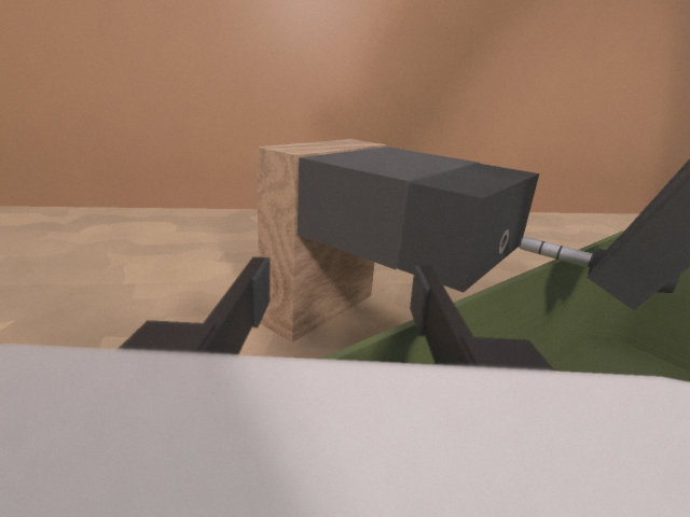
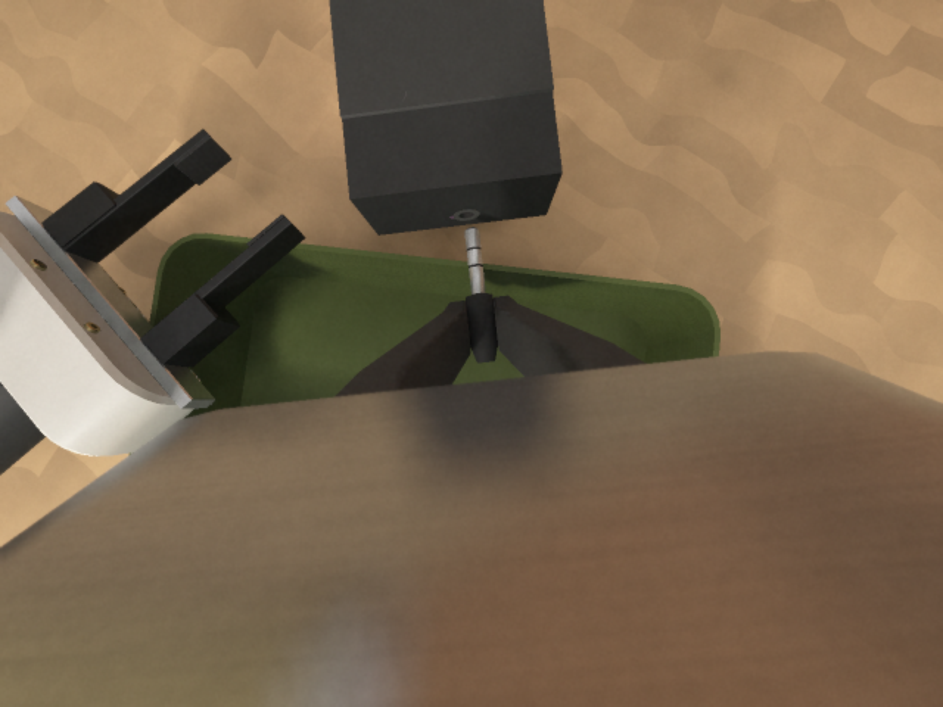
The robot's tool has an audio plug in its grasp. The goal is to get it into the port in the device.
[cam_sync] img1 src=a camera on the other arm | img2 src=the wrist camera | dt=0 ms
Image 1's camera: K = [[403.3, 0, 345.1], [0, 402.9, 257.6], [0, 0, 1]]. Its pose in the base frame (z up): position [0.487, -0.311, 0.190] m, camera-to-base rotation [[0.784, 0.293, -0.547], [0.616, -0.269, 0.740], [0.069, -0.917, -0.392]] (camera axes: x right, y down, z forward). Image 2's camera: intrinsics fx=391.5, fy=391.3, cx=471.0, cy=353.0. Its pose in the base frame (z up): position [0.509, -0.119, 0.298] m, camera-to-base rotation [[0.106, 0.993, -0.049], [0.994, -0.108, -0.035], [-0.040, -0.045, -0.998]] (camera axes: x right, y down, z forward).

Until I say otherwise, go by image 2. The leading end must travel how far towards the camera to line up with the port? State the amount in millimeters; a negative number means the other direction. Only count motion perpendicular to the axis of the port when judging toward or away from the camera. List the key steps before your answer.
Image 2: leading end at [471, 229], port at [466, 215]
Image 1: leading end at [520, 242], port at [503, 241]
Let g be the gap along the axis, d the offset away from image 2's camera, and s the offset to the right in image 2
s ≈ 1.7 mm
In image 2 it looks 5.9 mm out along the axis: 0.93 g + 0.38 d = 5.9
In image 1 it looks -1.7 mm across the axis (down is positive): 0.95 d - 0.31 s = -1.7
Solving: g = 6.8 mm, d = -1.2 mm
Final answer: -1.2
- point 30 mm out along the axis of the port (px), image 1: [573, 260]
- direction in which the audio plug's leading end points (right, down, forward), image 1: [-0.78, -0.29, 0.55]
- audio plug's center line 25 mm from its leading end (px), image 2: [477, 285]
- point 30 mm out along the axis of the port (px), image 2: [473, 281]
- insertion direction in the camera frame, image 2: [-0.11, -0.99, 0.05]
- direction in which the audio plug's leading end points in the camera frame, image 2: [-0.11, -0.99, 0.05]
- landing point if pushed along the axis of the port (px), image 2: [469, 213]
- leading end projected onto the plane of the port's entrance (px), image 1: [505, 238]

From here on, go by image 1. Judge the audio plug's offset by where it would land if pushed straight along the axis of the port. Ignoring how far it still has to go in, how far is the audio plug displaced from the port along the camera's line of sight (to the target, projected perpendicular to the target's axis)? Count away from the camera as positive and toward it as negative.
+1.2 mm
